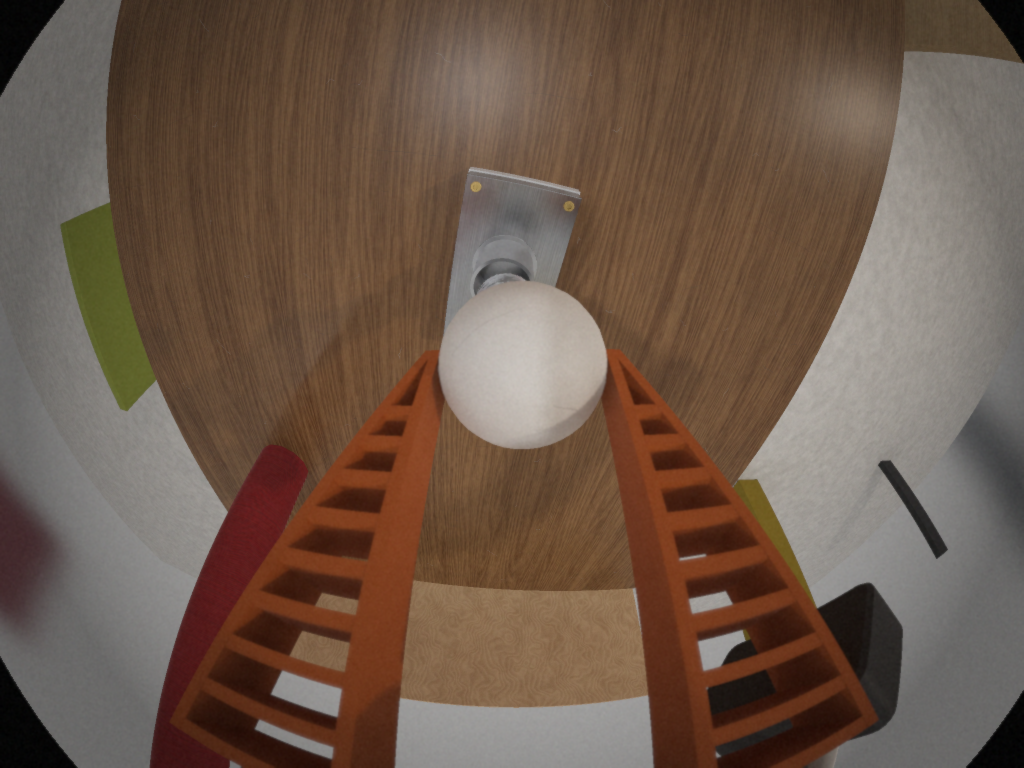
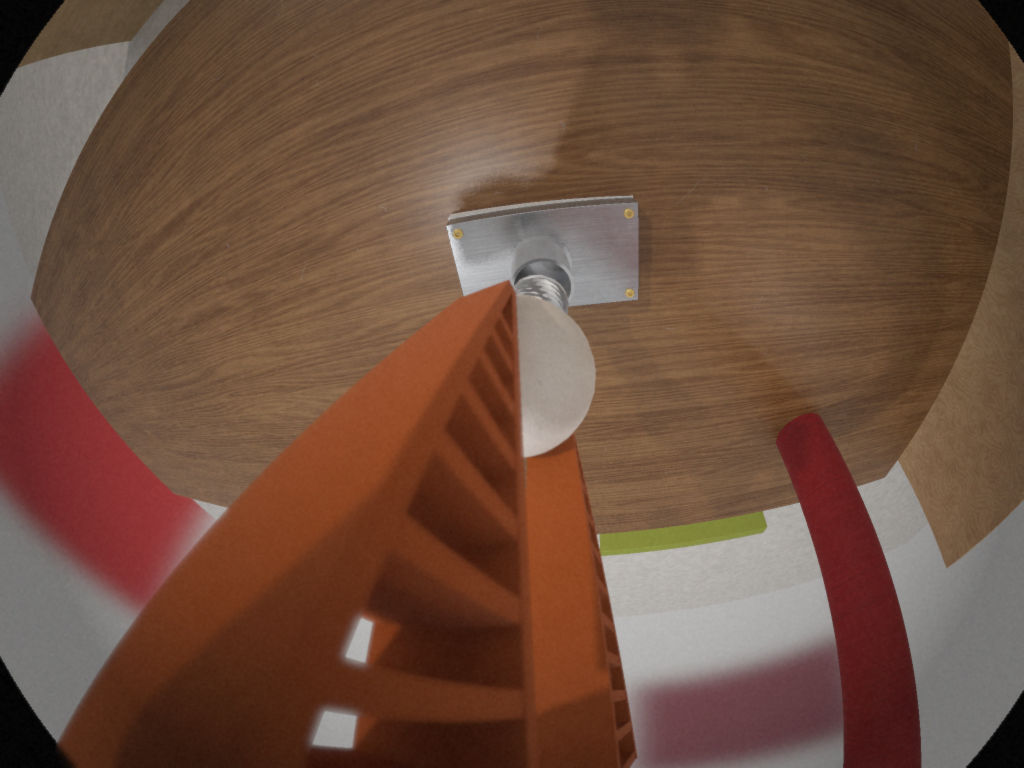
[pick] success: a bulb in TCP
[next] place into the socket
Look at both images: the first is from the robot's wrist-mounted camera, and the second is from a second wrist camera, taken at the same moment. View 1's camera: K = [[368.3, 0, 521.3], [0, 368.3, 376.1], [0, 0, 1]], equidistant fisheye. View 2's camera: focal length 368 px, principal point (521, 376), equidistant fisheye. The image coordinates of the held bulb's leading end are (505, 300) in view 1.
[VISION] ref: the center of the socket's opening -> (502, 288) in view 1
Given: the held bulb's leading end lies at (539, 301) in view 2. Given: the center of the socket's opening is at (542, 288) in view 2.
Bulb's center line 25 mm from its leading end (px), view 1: (511, 323)
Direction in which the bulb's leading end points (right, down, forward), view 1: [-0.13, -0.52, 0.85]
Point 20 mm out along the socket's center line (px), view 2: (544, 308)
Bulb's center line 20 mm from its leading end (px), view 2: (532, 322)
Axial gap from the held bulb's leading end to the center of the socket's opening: 15.8 mm
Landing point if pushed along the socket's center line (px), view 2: (537, 285)
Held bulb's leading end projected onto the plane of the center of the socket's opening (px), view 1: (506, 285)
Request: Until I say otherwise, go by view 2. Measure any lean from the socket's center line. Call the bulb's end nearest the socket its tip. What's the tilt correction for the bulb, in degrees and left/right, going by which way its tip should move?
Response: 10° left
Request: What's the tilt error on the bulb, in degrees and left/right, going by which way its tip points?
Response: 10° right
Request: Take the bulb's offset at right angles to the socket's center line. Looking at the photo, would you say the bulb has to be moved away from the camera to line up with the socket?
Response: Yes
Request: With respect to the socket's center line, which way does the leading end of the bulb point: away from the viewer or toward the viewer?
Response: Away
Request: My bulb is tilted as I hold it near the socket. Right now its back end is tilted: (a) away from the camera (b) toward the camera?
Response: b
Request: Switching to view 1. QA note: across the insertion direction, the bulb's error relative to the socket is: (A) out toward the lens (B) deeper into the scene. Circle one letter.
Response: A
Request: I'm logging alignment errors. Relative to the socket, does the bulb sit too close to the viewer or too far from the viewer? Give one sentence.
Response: It sits too close to the viewer.
